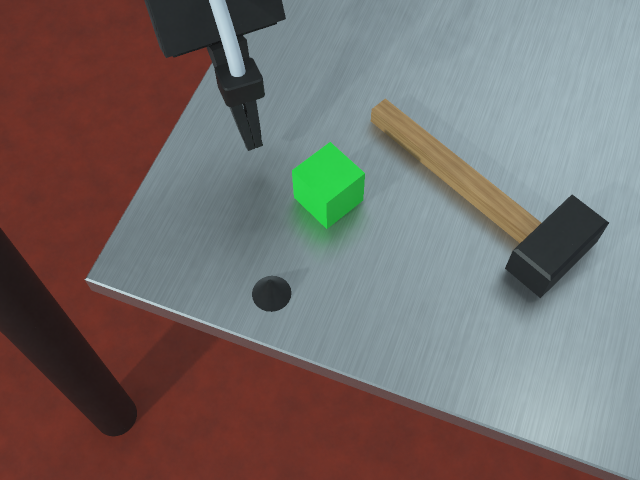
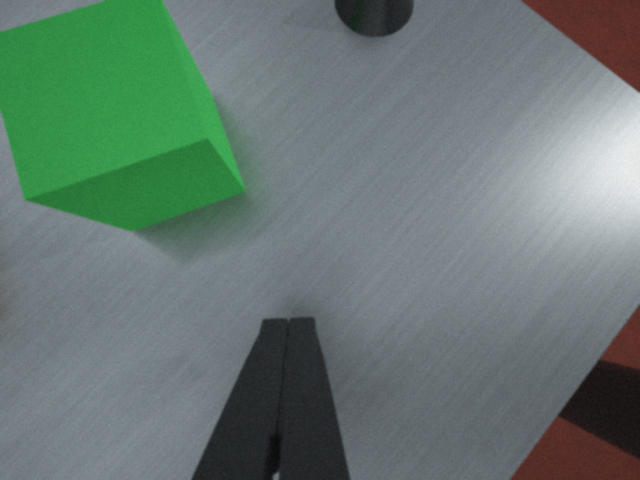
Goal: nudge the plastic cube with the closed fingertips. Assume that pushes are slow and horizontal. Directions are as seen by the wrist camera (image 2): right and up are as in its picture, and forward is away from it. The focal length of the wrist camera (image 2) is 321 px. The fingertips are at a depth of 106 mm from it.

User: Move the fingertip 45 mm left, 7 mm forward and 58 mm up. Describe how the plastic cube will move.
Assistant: It slides along with almost no turn.
